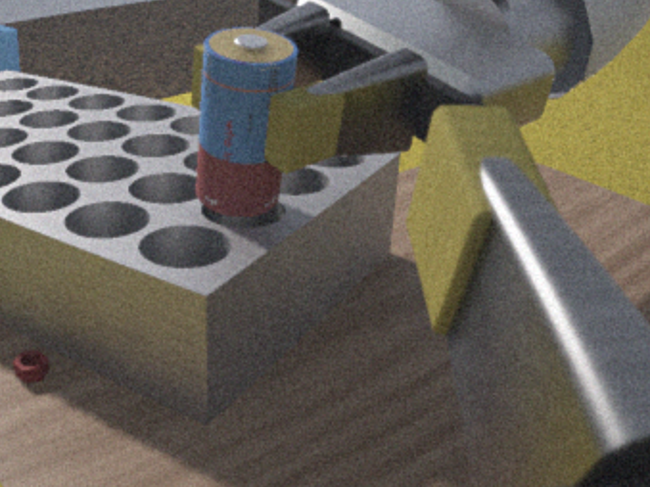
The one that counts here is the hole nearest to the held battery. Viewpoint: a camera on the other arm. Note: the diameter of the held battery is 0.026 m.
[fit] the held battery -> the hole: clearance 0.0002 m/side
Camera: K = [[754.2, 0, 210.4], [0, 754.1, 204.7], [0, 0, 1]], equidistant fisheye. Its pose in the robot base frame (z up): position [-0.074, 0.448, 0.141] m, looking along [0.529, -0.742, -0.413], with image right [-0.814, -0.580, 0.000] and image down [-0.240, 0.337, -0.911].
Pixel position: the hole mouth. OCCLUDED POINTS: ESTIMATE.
(243, 209)
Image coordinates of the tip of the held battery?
(237, 192)
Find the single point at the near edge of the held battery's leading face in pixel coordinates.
(236, 217)
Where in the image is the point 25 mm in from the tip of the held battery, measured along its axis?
(244, 122)
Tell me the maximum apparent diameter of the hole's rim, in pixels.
85 px
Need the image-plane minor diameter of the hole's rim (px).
36 px
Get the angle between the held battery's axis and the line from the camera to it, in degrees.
55 deg
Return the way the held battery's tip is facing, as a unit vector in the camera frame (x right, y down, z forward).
[-0.06, 0.81, 0.58]
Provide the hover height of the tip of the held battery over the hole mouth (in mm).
4.5 mm
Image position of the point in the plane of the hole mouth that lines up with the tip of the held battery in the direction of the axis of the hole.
(237, 206)
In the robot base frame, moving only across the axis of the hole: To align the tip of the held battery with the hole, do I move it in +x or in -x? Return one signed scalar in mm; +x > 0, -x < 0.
-2.9
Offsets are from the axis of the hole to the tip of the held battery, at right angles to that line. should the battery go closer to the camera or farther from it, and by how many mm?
closer to the camera, 2.4 mm
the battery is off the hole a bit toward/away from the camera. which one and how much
away, 2.4 mm
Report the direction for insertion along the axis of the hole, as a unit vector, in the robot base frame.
[0.00, 0.00, -1.00]
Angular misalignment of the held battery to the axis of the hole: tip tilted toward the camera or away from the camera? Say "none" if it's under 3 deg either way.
Away
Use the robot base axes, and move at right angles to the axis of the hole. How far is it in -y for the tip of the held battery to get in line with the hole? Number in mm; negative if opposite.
-0.9
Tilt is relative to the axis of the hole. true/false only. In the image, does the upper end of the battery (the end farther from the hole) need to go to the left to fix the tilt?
true
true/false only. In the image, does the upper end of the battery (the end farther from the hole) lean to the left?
false
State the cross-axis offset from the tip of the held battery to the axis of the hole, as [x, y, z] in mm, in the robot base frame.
[-2.9, 0.9, 0.0]
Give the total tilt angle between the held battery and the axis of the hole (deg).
12 deg
